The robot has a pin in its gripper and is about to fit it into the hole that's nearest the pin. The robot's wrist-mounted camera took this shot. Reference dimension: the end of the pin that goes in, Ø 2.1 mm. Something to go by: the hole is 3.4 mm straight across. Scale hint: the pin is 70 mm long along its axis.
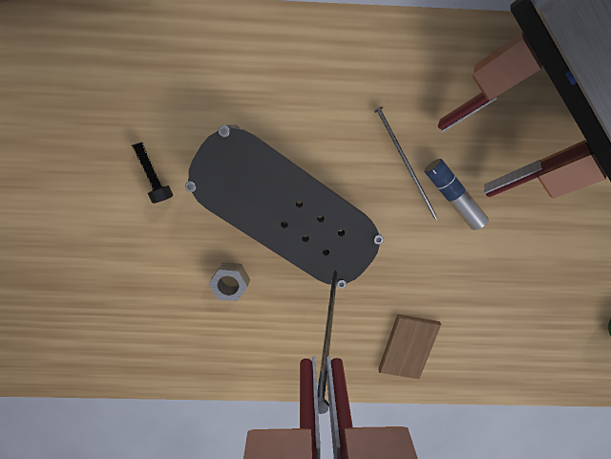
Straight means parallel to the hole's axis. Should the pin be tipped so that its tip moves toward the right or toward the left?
Its tip should move toward the left.
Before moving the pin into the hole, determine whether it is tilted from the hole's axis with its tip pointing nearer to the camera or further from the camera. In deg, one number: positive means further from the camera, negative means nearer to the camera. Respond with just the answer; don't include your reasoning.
-2
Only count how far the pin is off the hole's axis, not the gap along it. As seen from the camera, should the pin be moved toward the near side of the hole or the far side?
near
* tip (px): (335, 270)
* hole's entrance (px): (326, 252)
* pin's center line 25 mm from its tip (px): (331, 303)
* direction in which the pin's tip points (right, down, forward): [0.14, -0.39, 0.91]
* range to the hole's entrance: 16.3 cm
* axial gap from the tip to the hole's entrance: 18 mm
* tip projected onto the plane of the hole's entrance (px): (332, 254)
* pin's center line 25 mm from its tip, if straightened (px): (342, 299)
